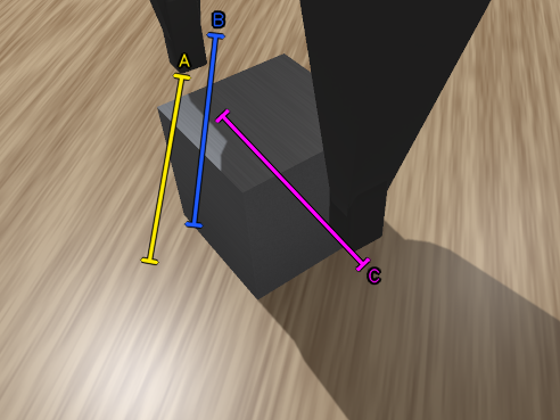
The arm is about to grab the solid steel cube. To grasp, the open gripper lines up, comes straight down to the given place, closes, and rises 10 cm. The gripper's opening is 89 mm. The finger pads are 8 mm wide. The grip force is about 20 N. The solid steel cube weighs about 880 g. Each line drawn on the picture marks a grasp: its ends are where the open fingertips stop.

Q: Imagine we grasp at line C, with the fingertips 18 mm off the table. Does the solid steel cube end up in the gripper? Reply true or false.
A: true
